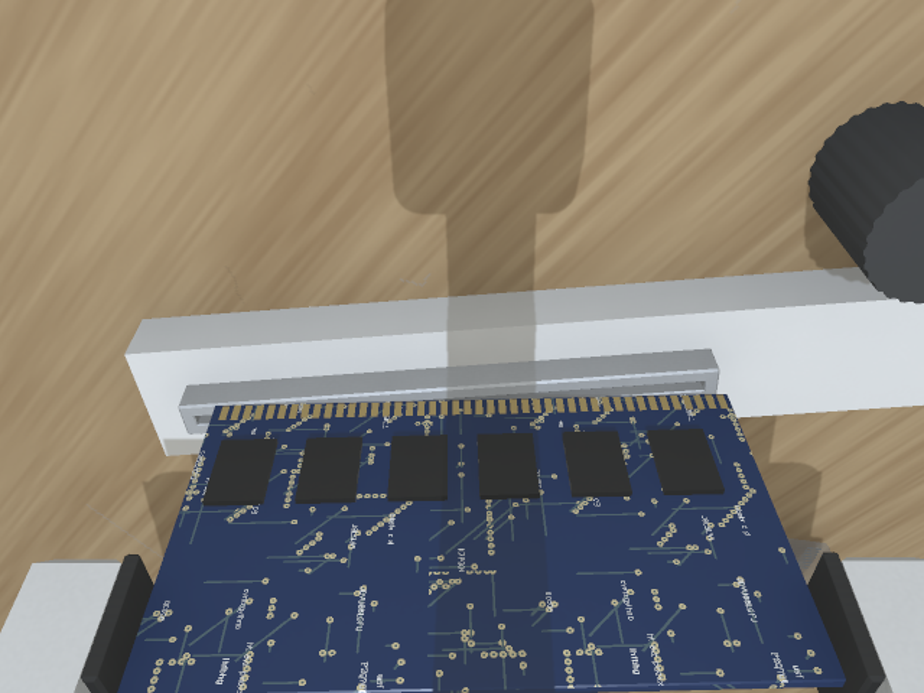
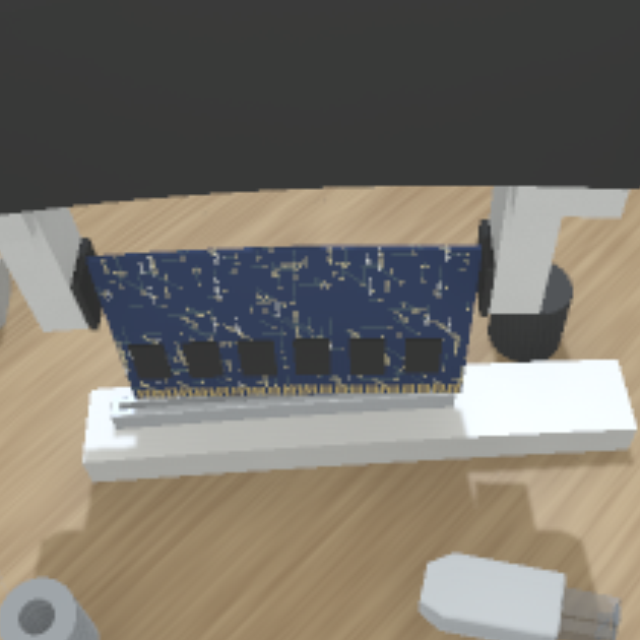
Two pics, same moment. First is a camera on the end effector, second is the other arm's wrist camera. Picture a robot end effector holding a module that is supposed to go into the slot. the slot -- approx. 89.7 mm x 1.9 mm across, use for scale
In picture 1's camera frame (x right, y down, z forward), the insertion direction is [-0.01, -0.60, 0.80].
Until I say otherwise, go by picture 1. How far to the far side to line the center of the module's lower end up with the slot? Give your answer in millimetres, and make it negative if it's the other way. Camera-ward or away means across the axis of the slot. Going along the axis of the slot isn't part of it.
0.3
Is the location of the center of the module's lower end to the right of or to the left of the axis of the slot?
right
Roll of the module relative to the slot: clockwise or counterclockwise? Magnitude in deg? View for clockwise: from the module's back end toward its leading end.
clockwise, 3°
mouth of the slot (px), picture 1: (447, 403)
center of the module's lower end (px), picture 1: (471, 402)
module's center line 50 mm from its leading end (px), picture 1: (480, 661)
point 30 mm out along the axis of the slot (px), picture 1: (447, 538)
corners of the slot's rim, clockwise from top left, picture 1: (204, 416), (694, 382), (693, 391), (207, 424)
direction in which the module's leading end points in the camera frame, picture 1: [-0.01, -0.60, 0.80]
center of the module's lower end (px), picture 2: (296, 392)
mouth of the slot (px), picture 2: (280, 394)
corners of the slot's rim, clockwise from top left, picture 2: (126, 402), (438, 382), (439, 387), (125, 408)
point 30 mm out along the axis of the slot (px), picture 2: (270, 321)
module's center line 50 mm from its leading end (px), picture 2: (281, 261)
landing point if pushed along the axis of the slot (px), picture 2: (296, 392)
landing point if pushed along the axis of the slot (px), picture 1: (471, 401)
